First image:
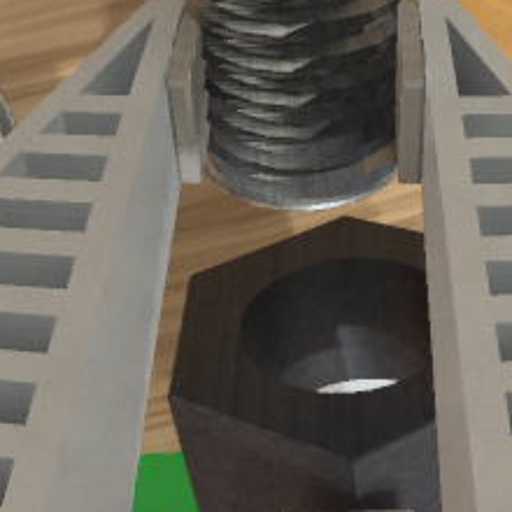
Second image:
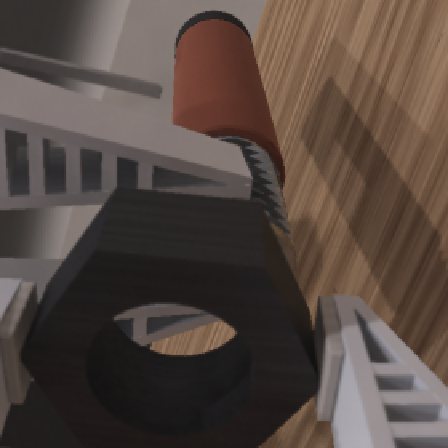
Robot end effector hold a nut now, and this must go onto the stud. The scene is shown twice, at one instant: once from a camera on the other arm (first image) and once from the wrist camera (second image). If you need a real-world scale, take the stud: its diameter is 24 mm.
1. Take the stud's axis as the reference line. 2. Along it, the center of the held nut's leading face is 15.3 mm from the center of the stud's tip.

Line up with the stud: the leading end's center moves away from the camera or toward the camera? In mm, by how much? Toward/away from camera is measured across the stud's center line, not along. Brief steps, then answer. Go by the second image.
The second image: leading end at (178, 297), stud at (237, 270)
The first image: leading end at (347, 320), stud at (304, 155)
Let g be the gap along the axis, d the offset away from the second image's camera, and s the offset to the right in the second image
s ≈ -10.6 mm
In the second image it looks 3.5 mm out along the axis: 0.58 g + 0.81 d + 0.05 s = 3.5
In the first image it looks 19.1 mm out along the axis: 0.83 g - 0.1 d - 0.54 s = 19.1
Solving: g = 15.4 mm, d = -6.0 mm
Answer: Away, 6.0 mm

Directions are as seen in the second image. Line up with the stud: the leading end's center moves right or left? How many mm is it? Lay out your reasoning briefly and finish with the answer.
Leading end at (178, 297), stud at (237, 270)
Gap along the axis ≈ 15.3 mm
Pushed straight on, it lands at (179, 247)
Its miss has a component of 56.9 px left
Scale that way ≈ 5.38 px/mm
Offset = 56.9 / 5.38 = 10.6 mm
Answer: Right, 10.6 mm

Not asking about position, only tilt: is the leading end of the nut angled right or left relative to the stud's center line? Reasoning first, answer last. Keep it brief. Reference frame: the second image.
Leading end at (178, 297)
20 mm back along its center line: (169, 372)
If it were straight, that would be at (177, 381)
The difference has a component of 7.1 px left
At about 6.94 px/mm, that's 7.1 / 6.94 = 1.0 mm
Its tail end leans asin(1.0 / 20) = 3° that way, so its leading end points right
Answer: Right

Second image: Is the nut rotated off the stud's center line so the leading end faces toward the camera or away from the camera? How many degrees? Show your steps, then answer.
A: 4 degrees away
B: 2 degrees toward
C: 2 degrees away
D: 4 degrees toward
If it were straight, the nut would be seen about 37° from end-on
It's seen about 33° from end-on
Its tail end leans 37 - 33 = 4° toward the camera, so its leading end points away from the camera
Answer: A
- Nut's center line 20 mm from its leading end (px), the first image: (363, 441)
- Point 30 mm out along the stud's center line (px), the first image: (314, 344)
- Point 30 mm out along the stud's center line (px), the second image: (248, 381)
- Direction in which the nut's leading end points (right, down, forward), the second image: [0.02, -0.44, 0.90]
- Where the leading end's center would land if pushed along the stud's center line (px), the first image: (345, 213)
